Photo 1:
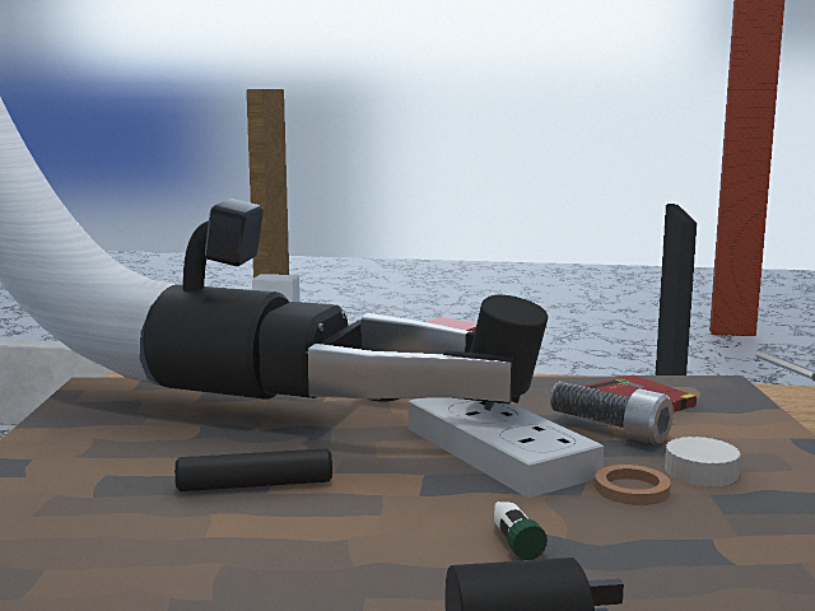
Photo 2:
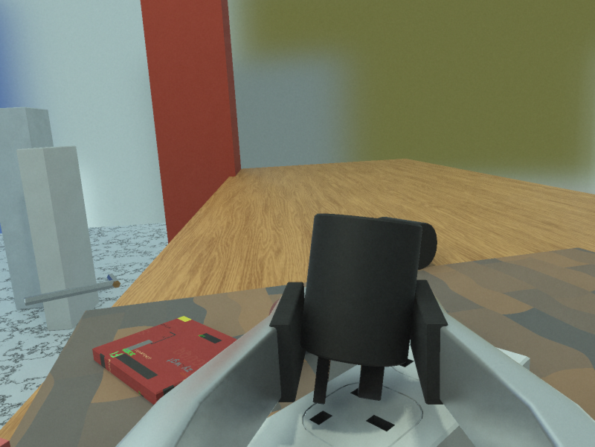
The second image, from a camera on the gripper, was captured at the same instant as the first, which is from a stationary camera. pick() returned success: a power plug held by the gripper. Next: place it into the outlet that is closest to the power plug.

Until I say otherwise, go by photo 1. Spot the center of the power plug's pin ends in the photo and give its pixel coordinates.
(492,402)
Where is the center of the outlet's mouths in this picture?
(482,411)
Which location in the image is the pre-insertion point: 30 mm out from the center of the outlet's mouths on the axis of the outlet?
(483,363)
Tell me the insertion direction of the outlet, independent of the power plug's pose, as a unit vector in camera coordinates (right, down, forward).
[0.00, 0.97, 0.22]
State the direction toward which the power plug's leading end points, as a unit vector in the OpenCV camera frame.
[-0.17, 0.89, 0.42]
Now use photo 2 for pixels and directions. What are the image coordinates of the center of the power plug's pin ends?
(347,394)
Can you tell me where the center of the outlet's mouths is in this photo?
(362,414)
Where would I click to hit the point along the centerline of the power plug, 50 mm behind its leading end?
(363,254)
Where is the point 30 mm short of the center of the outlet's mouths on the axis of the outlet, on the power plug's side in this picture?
(360,333)
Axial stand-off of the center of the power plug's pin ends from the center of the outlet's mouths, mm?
4.8 mm
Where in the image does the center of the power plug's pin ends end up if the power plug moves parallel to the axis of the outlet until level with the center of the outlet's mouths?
(348,406)
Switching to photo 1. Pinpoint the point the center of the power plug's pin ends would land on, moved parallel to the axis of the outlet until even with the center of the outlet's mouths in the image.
(491,409)
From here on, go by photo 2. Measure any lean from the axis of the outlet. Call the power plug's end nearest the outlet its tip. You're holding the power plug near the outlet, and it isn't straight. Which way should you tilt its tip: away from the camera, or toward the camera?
away
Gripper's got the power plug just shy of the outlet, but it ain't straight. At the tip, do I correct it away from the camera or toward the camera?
Away
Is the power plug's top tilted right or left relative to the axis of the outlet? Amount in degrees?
Right, 9 deg
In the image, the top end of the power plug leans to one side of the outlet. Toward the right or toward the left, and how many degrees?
Toward the right, 9°
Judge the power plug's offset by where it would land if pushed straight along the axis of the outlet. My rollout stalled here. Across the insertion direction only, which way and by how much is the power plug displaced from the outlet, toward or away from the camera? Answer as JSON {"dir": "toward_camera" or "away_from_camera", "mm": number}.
{"dir": "away_from_camera", "mm": 4.5}
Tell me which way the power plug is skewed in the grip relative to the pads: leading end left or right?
Left
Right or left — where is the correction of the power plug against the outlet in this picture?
Right
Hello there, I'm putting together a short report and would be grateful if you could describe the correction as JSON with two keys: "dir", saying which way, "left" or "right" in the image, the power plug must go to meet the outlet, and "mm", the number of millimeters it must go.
{"dir": "right", "mm": 4.9}
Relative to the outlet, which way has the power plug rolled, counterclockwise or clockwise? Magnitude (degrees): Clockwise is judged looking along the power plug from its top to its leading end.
Counterclockwise, 39 deg
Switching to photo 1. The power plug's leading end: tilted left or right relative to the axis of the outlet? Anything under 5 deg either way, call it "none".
Left
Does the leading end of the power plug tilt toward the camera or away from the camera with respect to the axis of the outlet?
Away
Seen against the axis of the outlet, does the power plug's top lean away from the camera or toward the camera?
Toward
